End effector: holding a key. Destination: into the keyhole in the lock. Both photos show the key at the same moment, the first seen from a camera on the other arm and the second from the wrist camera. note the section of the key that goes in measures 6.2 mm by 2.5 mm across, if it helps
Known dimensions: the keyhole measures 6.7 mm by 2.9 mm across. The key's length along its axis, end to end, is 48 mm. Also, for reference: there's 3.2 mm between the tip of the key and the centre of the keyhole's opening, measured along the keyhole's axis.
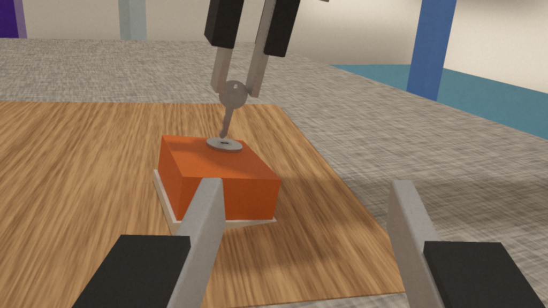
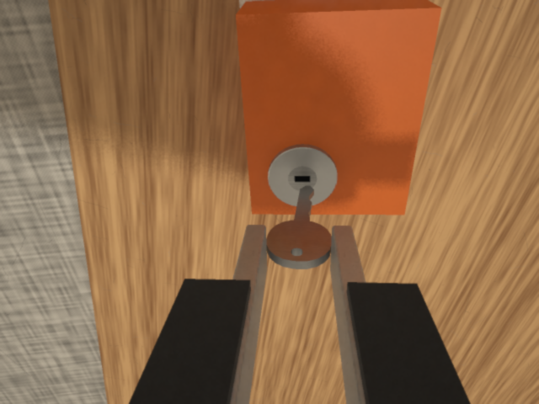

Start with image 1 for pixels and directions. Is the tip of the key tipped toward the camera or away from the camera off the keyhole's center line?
Toward
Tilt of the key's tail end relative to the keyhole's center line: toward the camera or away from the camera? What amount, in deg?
2° away
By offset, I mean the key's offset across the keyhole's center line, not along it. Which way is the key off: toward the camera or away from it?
Away from the camera, 1.6 mm.
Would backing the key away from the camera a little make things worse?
Yes
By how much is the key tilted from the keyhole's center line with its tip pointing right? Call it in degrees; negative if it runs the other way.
-6
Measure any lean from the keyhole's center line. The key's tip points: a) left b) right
a
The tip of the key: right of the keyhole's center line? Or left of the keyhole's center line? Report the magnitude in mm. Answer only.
3.1 mm left
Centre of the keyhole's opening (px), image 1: (224, 143)
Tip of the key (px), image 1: (221, 138)
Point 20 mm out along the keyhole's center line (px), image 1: (228, 119)
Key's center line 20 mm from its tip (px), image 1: (227, 114)
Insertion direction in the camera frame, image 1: [-0.19, 0.93, 0.30]
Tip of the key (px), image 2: (308, 188)
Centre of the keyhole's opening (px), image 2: (302, 179)
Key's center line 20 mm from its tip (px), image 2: (303, 215)
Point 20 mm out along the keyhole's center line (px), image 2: (302, 205)
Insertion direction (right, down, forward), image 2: [0.06, -0.56, 0.83]
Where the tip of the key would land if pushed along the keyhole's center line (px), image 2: (308, 184)
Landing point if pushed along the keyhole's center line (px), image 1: (220, 141)
